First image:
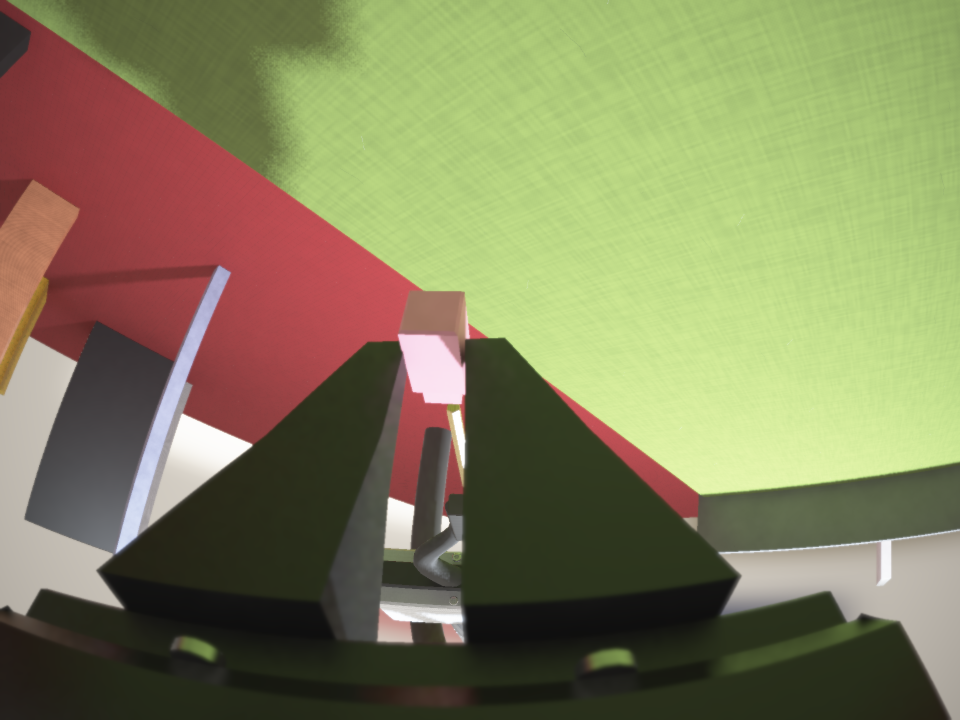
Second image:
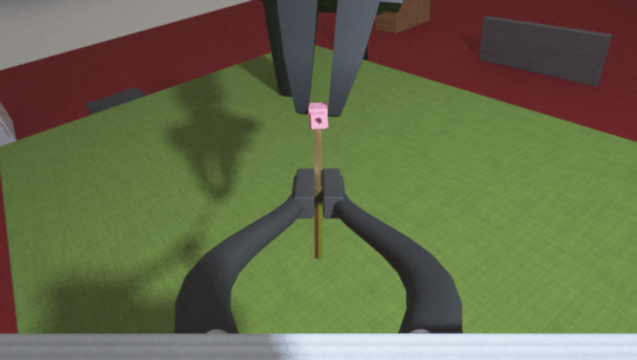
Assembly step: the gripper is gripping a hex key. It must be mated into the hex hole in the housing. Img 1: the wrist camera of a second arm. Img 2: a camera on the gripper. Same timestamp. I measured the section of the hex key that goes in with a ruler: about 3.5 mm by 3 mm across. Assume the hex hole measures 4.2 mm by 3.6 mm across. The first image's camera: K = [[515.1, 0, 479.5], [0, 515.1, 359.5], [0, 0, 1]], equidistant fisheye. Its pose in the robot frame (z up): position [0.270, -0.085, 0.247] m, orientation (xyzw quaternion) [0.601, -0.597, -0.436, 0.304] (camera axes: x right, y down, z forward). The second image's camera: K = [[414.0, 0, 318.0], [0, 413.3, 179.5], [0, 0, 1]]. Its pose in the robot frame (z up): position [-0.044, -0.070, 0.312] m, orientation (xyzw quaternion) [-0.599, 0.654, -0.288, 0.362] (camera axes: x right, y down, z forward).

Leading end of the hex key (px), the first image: (453, 407)
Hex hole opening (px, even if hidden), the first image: (445, 387)
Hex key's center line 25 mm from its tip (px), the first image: (462, 456)
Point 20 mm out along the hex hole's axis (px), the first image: (454, 434)
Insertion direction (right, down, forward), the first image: [-0.06, -0.63, -0.77]
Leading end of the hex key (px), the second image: (318, 131)
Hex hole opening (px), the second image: (318, 121)
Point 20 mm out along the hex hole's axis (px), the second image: (317, 131)
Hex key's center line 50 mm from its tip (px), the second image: (318, 163)
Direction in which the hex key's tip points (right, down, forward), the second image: [0.00, -0.39, 0.92]
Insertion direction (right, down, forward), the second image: [0.01, -0.38, 0.92]
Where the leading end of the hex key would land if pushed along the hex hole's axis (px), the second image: (318, 126)
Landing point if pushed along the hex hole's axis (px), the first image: (447, 377)
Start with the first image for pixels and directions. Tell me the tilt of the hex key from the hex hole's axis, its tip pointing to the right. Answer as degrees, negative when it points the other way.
0
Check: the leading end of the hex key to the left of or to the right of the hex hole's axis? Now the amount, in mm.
Right, 0.9 mm
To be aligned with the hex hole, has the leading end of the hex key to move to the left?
Yes
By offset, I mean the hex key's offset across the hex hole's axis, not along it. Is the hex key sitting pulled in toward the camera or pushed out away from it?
Pushed out away from the camera, 2.6 mm.
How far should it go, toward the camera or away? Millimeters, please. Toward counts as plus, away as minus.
+2.6 mm
